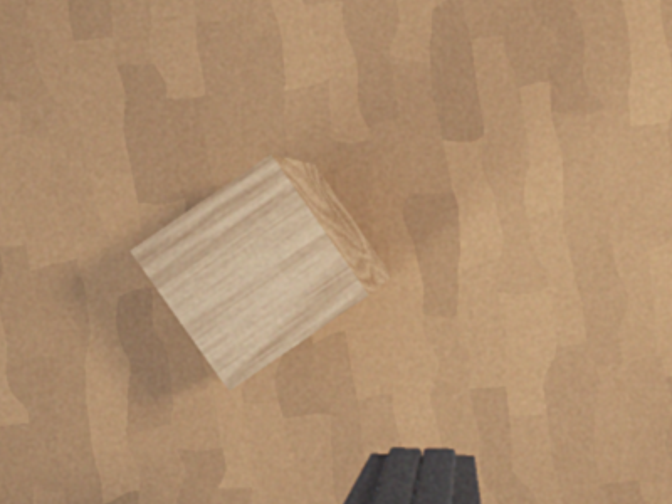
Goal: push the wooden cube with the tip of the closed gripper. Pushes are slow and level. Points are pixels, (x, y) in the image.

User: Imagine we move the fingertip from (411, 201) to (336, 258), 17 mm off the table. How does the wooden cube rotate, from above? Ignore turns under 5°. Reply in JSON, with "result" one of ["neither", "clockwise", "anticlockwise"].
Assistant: {"result": "clockwise"}
